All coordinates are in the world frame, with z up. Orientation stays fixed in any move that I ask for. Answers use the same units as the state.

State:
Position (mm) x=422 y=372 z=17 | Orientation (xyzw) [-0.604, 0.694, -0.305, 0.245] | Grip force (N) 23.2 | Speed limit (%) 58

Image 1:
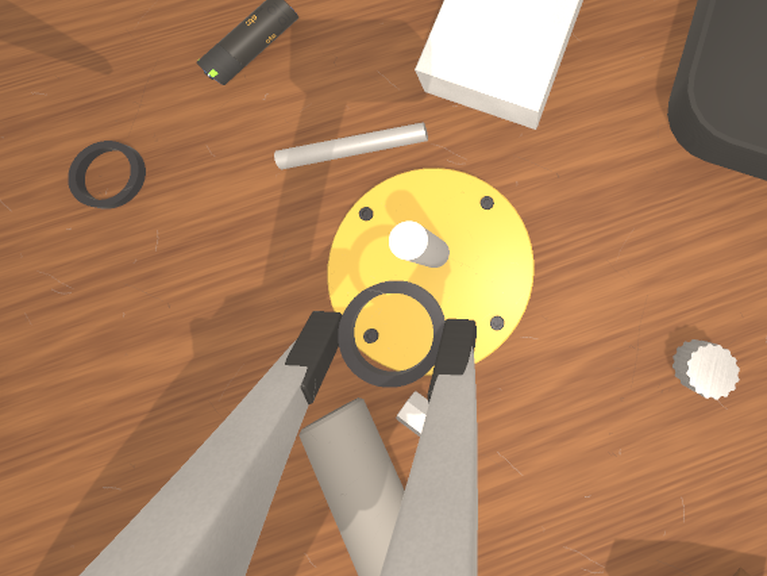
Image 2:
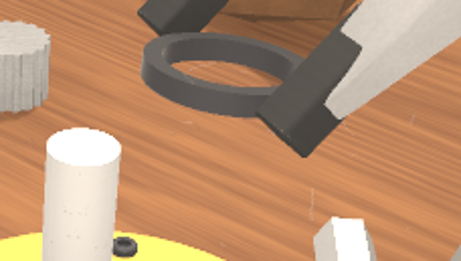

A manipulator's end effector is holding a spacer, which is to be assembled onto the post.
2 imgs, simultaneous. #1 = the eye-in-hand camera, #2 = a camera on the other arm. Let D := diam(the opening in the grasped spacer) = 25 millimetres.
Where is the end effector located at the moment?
x=422 y=372 z=17

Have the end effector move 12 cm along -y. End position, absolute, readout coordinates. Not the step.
x=422 y=252 z=17

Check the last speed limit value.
58%
